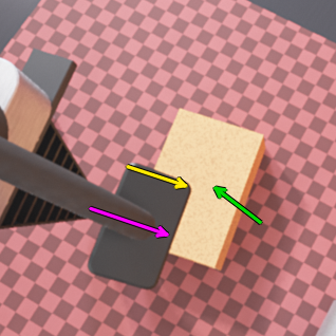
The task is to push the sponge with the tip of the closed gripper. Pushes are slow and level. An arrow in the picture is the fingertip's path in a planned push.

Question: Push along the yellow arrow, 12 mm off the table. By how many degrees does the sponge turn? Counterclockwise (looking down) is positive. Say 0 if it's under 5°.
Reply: 0
